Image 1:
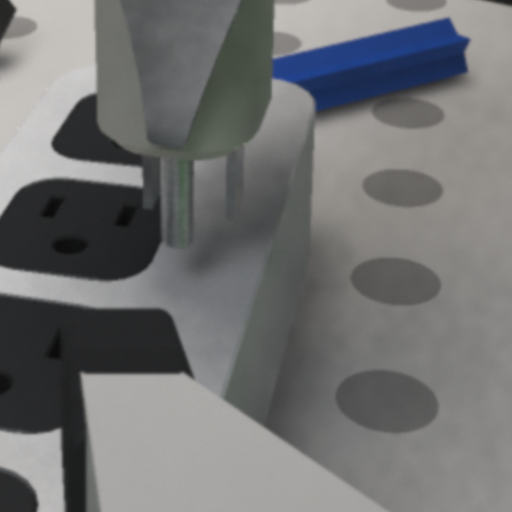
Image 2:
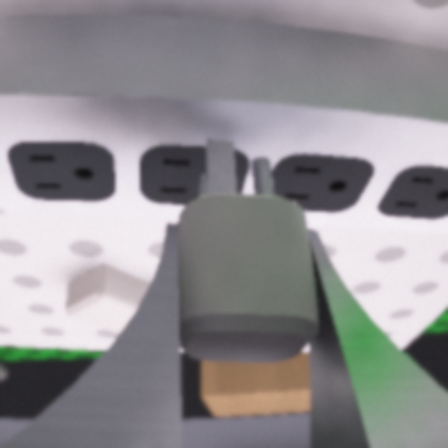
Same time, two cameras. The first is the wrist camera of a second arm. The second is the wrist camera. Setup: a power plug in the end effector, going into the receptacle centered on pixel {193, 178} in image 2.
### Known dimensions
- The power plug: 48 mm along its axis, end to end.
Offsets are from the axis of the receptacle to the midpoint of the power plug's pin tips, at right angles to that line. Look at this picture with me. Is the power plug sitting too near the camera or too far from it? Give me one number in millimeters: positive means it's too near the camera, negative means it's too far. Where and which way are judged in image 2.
+18 mm
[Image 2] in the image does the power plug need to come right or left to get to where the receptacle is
left
